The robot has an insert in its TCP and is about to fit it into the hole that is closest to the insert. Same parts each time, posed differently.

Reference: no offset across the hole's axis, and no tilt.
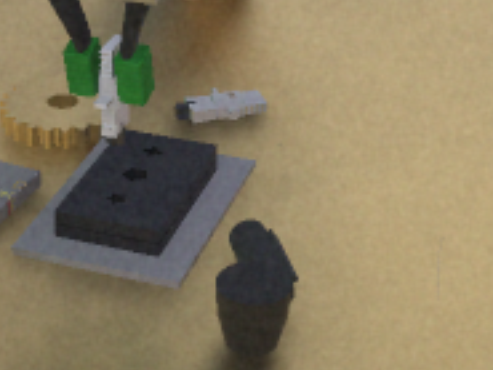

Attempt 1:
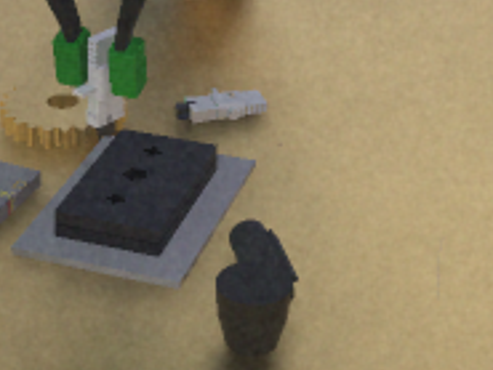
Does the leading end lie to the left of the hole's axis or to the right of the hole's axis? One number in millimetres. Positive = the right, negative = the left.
-3.6
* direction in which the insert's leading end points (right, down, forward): [-0.01, 0.83, 0.56]
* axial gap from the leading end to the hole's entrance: 27.6 mm

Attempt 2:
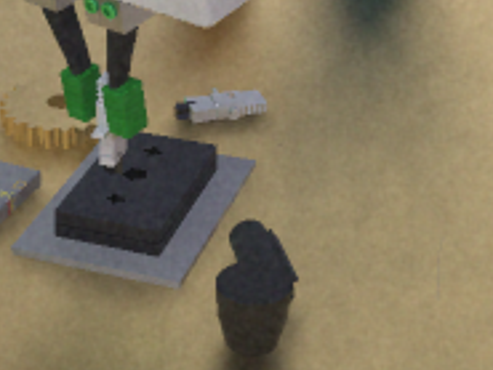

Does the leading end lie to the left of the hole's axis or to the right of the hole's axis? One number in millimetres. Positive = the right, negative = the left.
-0.8
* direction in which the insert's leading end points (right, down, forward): [0.03, 0.85, 0.53]
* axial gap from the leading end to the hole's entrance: 12.6 mm
